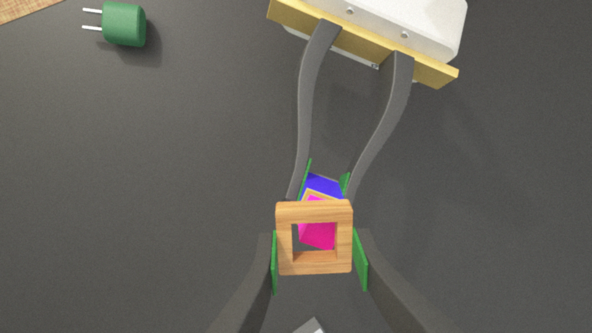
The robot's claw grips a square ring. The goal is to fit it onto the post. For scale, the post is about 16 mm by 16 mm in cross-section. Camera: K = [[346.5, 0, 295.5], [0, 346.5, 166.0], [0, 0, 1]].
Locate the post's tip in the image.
[321, 232]
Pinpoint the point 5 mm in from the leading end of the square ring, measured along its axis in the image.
[314, 238]
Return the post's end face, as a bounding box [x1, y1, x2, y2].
[299, 212, 344, 251]
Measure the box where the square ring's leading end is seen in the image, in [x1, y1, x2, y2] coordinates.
[275, 198, 349, 264]
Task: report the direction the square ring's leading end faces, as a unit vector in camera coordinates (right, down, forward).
[-0.03, -0.35, 0.94]
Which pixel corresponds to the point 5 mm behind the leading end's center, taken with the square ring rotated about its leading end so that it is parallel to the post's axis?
[314, 238]
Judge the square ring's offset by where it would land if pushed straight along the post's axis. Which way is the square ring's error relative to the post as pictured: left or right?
Left
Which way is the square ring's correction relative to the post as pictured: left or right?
Right
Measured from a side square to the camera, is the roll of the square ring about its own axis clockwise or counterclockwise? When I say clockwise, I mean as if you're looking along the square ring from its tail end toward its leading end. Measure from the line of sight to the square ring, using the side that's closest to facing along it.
Clockwise
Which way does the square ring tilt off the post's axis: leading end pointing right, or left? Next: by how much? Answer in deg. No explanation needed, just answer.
0°
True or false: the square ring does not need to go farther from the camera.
False
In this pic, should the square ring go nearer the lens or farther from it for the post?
Farther
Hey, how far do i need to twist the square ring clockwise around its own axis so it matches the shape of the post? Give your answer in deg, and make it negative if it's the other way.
24
